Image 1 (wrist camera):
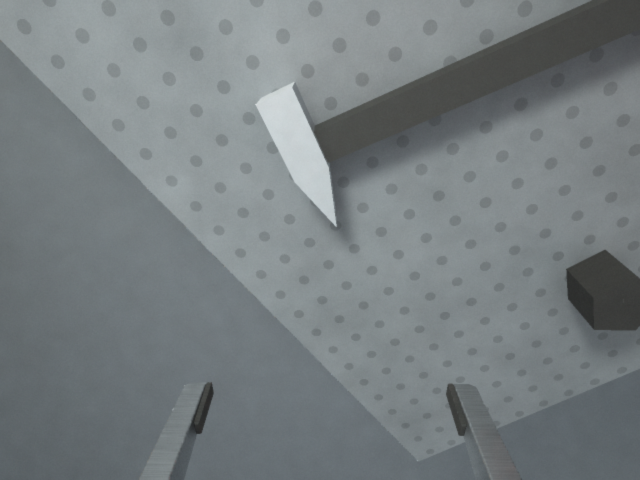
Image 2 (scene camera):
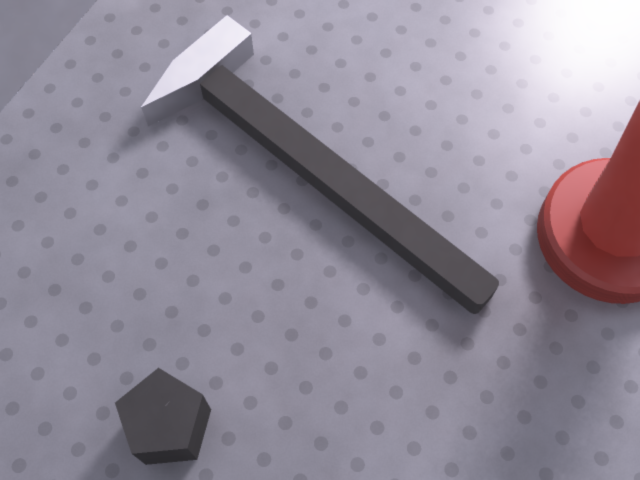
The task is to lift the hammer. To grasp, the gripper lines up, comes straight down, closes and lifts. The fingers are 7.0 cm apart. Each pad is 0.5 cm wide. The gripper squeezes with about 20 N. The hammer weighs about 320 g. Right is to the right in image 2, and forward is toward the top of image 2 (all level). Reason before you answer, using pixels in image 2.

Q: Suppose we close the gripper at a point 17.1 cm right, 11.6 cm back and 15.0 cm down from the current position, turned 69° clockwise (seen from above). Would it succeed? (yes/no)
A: Open fingertips: (410, 295) and (490, 216)
Their height above the table: 2.3 cm
Way in: clear.
Between the pads: nothing. They close 0.6 cm short of it.
Answer: no
